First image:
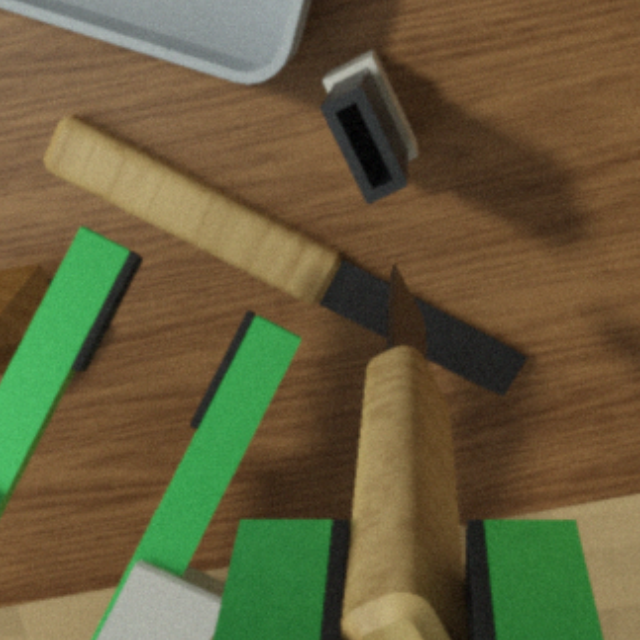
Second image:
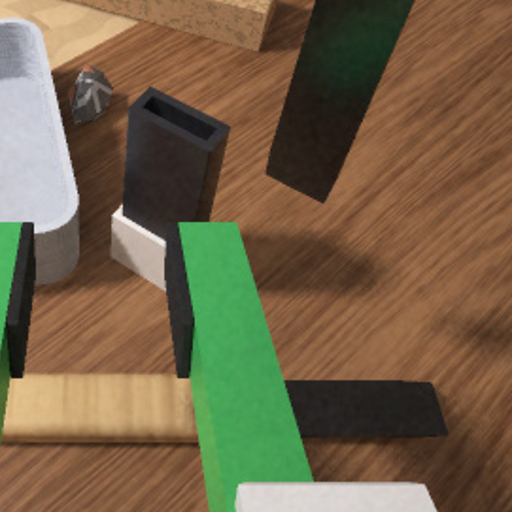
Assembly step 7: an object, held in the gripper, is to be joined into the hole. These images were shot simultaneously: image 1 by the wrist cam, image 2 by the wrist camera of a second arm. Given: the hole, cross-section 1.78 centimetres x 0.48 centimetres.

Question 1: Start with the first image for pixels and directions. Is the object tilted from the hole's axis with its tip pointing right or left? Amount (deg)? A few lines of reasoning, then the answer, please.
Tip at (408, 291)
50 mm back along its center line: (408, 370)
If it were straight, that would be at (408, 370)
The difference has a component of 0.0 px right
At about 5.69 px/mm, that's 0.0 / 5.69 = 0.0 mm
Its rear end leans asin(0.0 / 50) = 0° that way
Final answer: 0°
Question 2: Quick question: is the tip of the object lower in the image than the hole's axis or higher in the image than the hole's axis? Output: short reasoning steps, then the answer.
Tip at (408, 291), hole at (364, 146)
Gap along the axis ≈ 2.6 mm
Pushed straight in, it lands at (408, 288)
Its miss has a component of 141.2 px down in the image
Scale that way ≈ 4.62 px/mm
Offset = 141.2 / 4.62 = 30.6 mm
Final answer: Lower
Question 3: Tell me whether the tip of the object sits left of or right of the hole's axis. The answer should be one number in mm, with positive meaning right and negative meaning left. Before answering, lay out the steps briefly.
Tip at (408, 291), hole at (364, 146)
Gap along the axis ≈ 2.6 mm
Pushed straight in, it lands at (408, 288)
Its miss has a component of 42.7 px right
Scale that way ≈ 4.67 px/mm
Offset = 42.7 / 4.67 = 9.1 mm
Final answer: +9.1
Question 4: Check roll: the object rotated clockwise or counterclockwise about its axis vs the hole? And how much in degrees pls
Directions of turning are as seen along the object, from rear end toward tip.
Counterclockwise, 1°
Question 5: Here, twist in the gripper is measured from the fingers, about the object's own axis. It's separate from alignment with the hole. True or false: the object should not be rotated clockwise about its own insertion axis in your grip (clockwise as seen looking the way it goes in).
False
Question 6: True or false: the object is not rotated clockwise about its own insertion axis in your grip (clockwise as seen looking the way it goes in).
True
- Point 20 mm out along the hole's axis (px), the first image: (360, 163)
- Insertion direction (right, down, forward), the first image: [0.00, -0.38, 0.92]
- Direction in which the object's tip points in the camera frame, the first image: [0.00, -0.38, 0.92]
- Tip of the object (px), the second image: (294, 188)
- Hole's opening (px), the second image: (178, 117)
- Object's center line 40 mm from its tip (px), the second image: (347, 44)
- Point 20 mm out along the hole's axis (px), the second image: (188, 53)
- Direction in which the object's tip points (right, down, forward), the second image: [-0.01, 0.64, 0.77]
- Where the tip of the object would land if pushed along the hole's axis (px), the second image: (291, 195)
